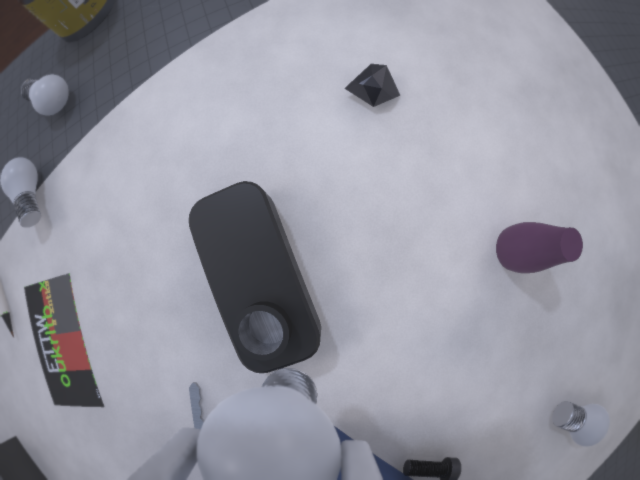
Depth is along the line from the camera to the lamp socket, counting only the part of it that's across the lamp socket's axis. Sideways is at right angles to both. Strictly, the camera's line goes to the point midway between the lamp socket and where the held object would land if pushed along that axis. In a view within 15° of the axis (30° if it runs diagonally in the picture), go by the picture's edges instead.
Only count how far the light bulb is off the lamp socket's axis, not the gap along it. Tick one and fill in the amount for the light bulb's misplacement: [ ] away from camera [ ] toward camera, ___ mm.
Away from camera, 3.9 mm

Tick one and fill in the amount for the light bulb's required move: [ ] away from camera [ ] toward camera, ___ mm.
Toward camera, 3.9 mm

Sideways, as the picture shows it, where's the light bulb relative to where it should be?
Too far right
